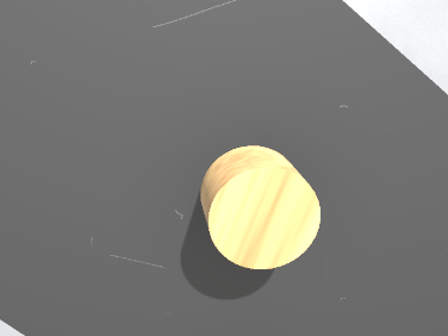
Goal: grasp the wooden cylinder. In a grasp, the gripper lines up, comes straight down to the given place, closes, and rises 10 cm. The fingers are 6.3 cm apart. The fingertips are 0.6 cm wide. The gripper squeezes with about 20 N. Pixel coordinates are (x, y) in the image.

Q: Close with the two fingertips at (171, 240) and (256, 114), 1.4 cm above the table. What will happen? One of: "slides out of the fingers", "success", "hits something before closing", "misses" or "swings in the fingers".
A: slides out of the fingers
